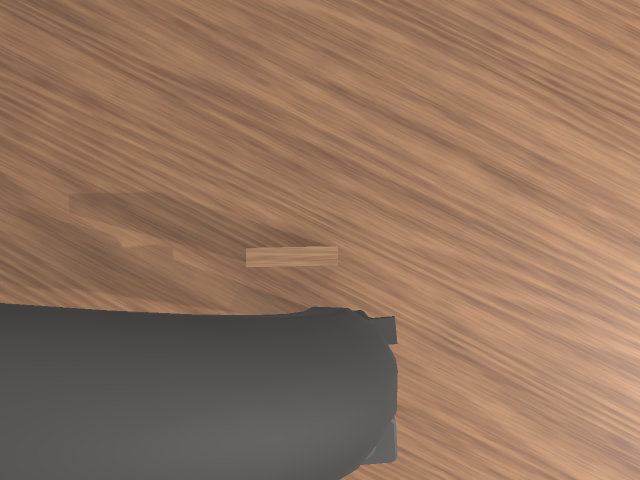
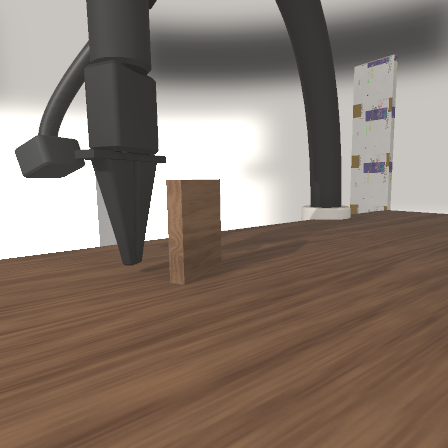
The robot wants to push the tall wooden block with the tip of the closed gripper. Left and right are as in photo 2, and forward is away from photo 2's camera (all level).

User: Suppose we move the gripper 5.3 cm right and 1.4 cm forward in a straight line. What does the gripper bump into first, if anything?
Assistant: The tall wooden block
